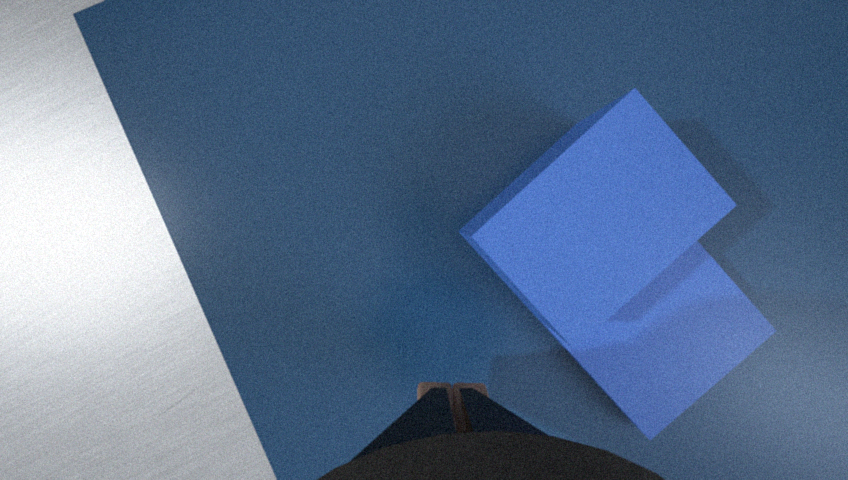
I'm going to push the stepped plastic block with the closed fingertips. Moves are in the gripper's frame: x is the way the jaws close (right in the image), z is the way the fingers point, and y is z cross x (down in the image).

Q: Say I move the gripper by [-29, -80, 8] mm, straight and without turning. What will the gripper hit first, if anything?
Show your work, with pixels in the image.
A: Path of the gripper's tip: [451, 409] to [363, 152]
Height above the table: 25 mm to 25 mm
Nothing is in the way.
Answer: Nothing
